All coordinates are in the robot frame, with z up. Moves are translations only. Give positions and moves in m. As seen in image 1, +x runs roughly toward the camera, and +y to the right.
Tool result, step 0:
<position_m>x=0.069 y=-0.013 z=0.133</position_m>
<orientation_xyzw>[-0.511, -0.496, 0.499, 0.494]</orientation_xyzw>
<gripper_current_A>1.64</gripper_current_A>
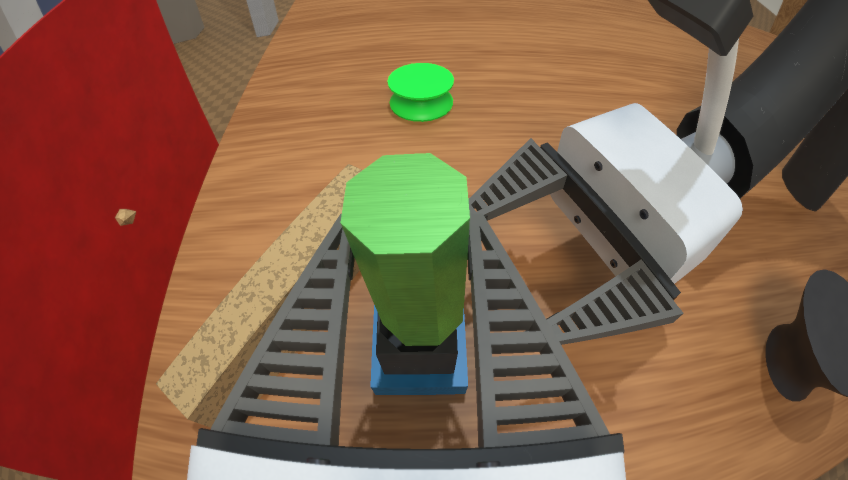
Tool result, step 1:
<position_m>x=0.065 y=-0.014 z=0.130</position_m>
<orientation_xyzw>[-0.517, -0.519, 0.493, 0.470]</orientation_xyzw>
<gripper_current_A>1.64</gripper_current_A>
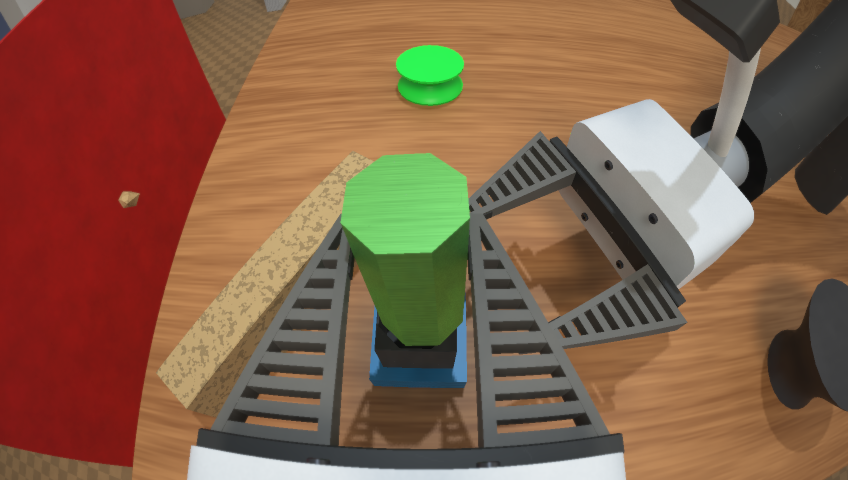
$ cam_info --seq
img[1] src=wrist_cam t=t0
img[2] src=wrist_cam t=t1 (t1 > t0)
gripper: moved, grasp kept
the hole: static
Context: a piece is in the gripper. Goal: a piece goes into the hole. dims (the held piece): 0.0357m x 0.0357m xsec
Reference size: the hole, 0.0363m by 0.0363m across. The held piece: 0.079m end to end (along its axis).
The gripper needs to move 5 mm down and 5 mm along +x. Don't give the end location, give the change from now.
x=0.005 y=0.000 z=-0.005
